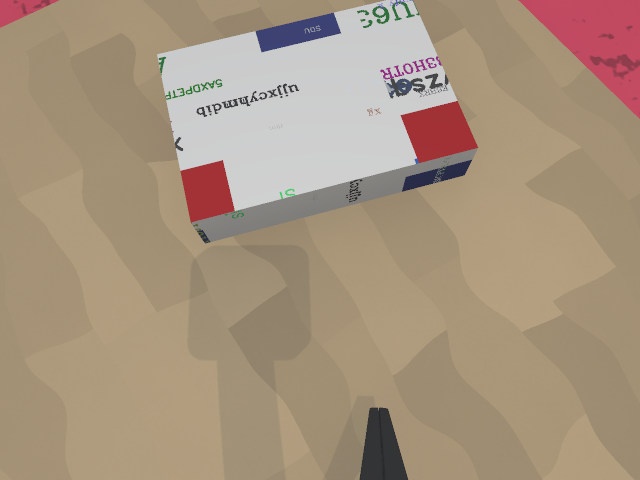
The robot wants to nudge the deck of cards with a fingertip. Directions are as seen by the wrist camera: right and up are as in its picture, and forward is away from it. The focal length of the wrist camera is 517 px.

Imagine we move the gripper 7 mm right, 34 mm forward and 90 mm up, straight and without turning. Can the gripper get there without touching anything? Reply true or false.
false

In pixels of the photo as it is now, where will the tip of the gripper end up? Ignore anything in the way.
[389, 81]

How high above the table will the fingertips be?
12 mm
